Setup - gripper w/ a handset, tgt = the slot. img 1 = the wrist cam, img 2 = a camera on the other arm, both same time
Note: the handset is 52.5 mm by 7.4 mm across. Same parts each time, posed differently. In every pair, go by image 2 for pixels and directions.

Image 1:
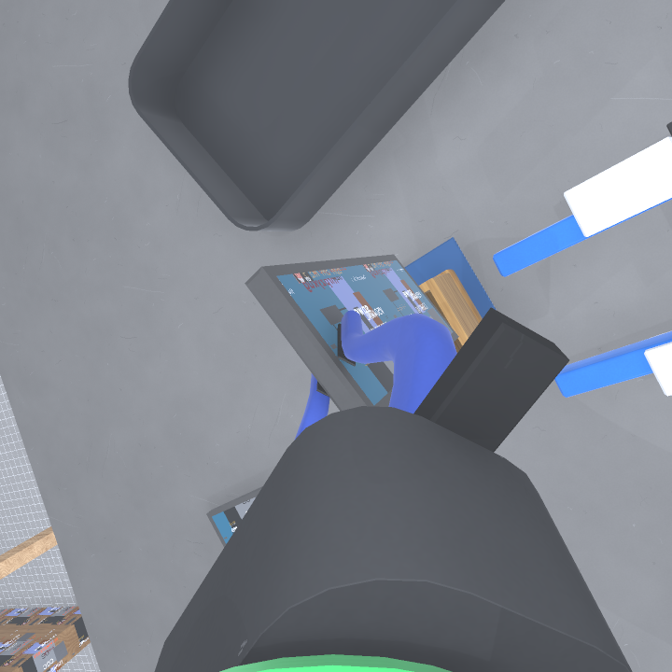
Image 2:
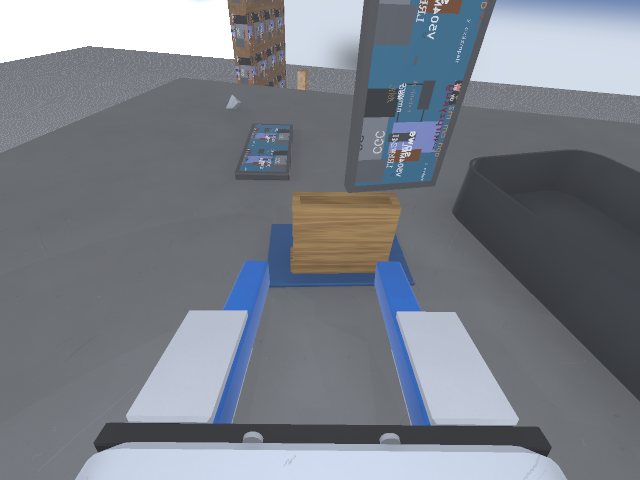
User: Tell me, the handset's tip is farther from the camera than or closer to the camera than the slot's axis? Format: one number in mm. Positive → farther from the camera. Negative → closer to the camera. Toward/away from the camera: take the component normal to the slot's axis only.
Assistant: 6
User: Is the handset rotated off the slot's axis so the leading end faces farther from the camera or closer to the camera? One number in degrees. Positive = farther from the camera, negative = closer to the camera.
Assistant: 0
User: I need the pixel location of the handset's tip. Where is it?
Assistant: (389, 187)
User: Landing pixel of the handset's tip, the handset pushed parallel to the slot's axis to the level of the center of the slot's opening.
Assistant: (386, 200)

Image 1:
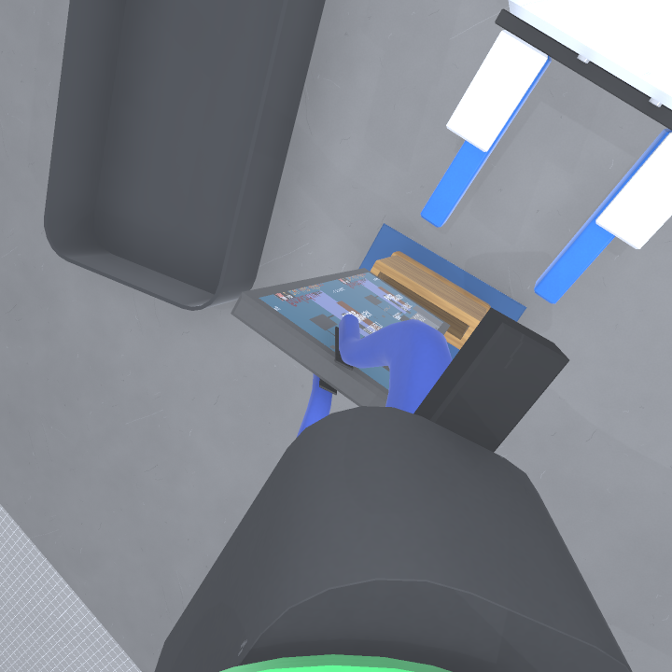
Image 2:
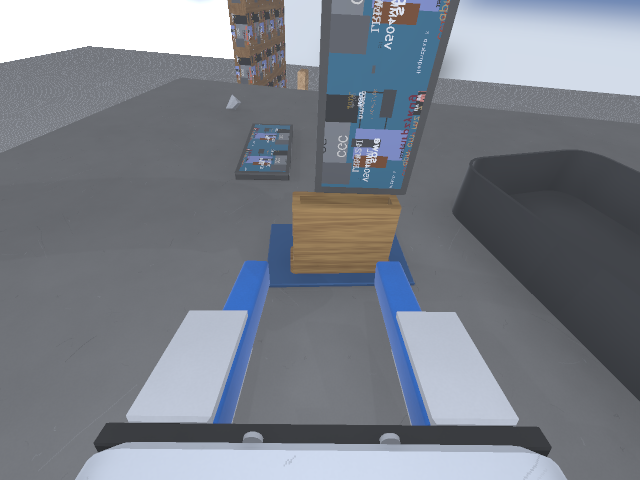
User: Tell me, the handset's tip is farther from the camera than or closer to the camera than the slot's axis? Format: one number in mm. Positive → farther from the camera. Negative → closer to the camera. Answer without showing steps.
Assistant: 4
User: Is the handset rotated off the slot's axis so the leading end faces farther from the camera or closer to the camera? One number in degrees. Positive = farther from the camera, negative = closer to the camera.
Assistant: 2
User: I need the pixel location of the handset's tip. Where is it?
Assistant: (359, 191)
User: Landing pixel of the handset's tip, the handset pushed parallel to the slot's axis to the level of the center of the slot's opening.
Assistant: (358, 198)

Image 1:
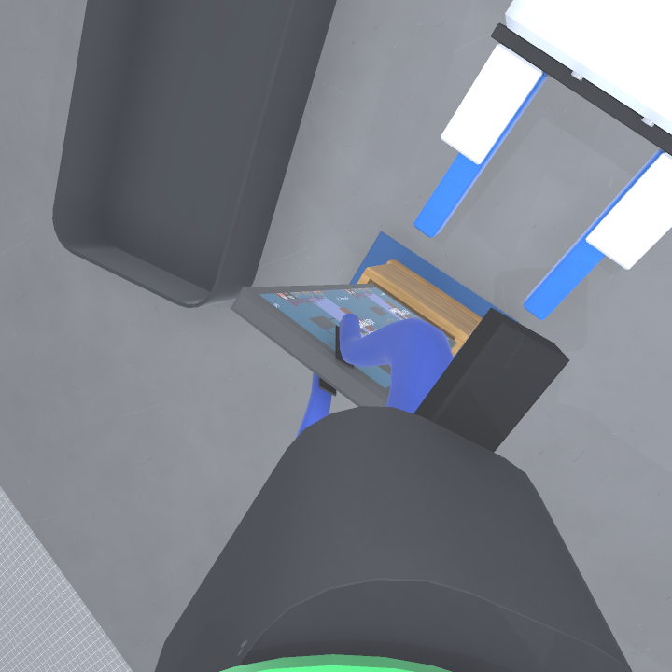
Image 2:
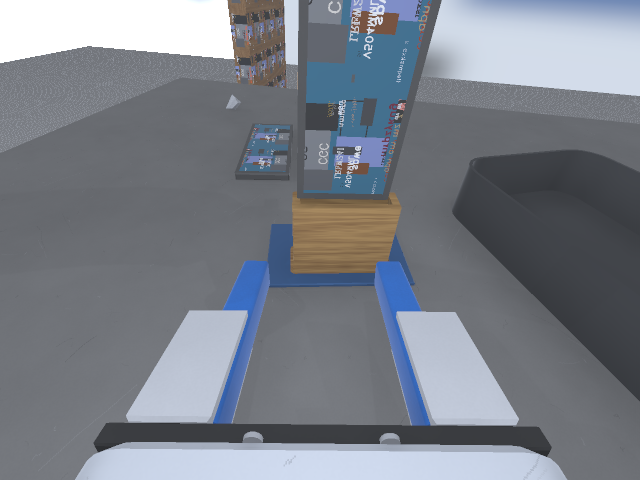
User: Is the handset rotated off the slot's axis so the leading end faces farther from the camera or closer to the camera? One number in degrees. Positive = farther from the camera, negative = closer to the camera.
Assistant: 4
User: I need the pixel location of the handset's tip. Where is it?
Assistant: (341, 196)
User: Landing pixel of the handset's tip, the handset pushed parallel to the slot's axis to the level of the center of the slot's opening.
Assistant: (341, 199)
